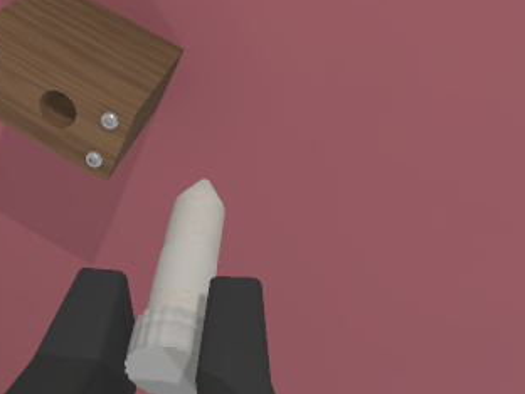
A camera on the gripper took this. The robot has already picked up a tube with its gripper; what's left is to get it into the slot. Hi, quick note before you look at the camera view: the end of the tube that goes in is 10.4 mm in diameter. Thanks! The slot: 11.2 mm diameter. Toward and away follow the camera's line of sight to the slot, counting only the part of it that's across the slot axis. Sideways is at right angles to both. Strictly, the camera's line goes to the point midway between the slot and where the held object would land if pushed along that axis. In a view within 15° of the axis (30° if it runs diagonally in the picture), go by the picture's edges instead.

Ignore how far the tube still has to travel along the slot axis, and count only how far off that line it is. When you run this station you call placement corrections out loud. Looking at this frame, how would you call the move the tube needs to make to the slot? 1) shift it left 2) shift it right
1
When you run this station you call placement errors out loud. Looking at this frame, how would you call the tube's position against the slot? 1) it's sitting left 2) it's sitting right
2
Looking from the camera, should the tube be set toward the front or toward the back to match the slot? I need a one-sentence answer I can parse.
It should be set toward the back.
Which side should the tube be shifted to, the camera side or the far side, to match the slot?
The far side, 29.6 mm.
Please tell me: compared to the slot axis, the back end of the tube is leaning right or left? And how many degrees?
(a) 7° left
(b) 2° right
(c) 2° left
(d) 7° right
d
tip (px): (204, 184)
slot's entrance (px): (57, 109)
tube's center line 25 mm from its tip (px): (188, 261)
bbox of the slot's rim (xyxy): [39, 90, 76, 127]
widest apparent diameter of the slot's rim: 42 px
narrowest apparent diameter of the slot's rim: 32 px
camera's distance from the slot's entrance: 18.3 cm
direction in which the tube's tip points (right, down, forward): [0.00, -0.41, 0.91]
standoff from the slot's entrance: 27.6 mm
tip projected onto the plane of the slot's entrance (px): (233, 122)
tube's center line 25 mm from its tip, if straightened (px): (170, 259)
